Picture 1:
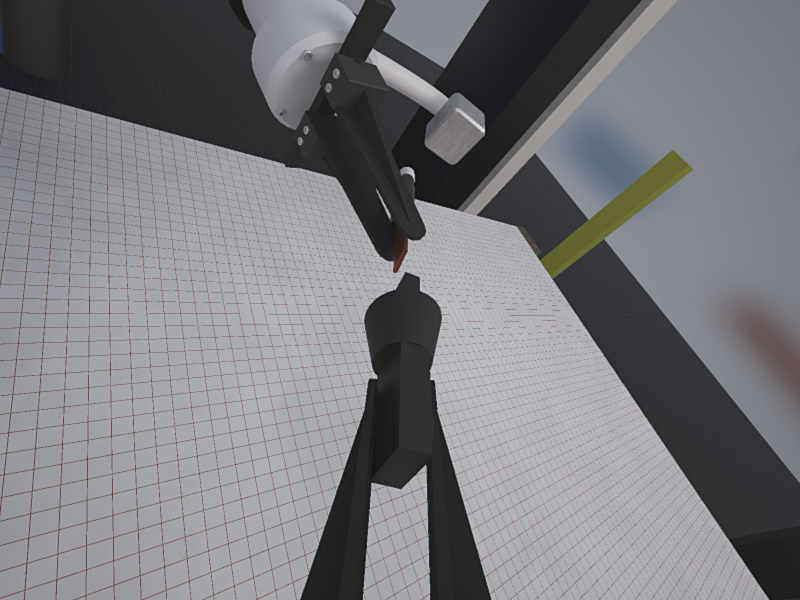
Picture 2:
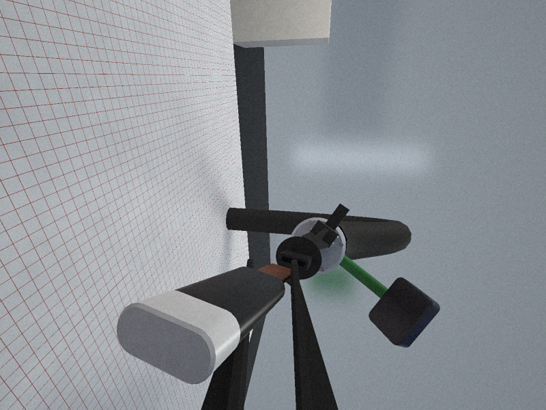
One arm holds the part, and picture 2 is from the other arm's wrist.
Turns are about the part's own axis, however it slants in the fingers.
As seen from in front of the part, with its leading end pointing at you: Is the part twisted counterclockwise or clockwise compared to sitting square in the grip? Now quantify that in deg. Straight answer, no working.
Counterclockwise, 23°
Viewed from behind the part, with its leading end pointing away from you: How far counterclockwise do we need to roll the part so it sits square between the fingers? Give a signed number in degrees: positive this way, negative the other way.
23
